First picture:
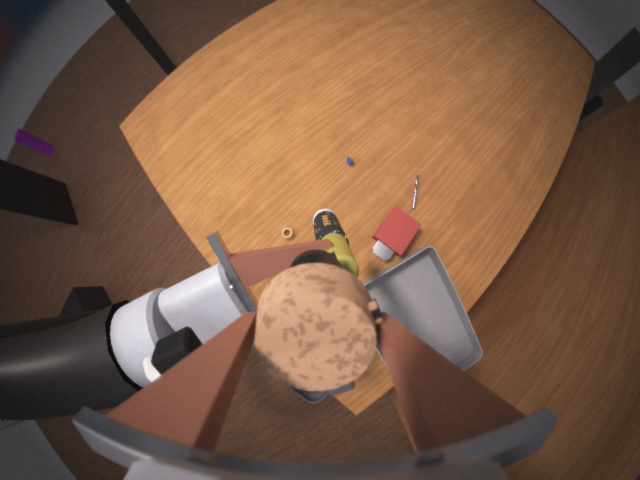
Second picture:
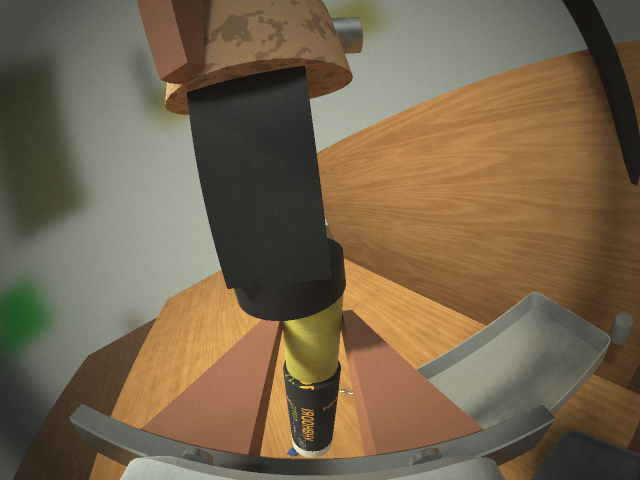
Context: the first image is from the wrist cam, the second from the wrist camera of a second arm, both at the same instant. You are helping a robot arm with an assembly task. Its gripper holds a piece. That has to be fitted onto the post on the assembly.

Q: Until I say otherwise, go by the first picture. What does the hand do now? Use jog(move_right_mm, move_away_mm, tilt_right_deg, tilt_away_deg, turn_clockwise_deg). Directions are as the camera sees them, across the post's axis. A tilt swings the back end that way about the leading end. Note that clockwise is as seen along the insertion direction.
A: jog(14.7, 3.0, 1, 8, 0)
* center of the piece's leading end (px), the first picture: (315, 275)
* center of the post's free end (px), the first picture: (341, 273)
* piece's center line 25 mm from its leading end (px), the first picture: (315, 292)
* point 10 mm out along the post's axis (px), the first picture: (343, 281)
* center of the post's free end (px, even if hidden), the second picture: (312, 271)
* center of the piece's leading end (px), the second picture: (291, 287)
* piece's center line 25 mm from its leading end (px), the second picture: (275, 200)
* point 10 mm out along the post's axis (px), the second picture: (312, 244)
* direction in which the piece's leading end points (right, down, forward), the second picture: [0.13, 0.94, 0.33]
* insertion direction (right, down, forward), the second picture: [-0.01, 0.94, 0.34]
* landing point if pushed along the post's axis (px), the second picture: (291, 294)
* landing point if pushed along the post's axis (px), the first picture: (315, 274)
